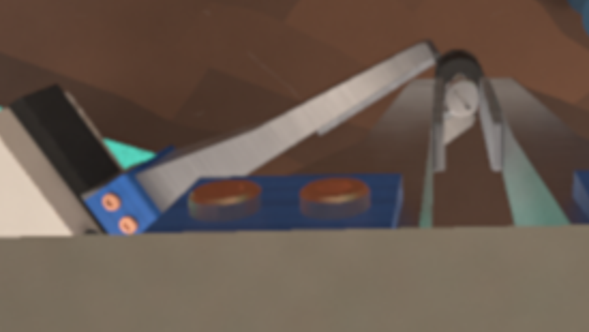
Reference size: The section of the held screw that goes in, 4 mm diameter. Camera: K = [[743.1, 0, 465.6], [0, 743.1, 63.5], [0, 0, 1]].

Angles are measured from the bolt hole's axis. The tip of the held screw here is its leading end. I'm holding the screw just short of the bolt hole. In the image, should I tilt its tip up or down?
Down
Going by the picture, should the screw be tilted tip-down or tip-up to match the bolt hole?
tip-down
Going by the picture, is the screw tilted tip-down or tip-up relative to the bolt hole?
tip-up
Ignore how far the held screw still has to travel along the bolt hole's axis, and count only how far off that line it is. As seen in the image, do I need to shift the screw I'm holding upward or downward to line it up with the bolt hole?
downward
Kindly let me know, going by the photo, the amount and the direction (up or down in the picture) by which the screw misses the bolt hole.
Up, 1.7 mm
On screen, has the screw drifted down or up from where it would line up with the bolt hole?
Up
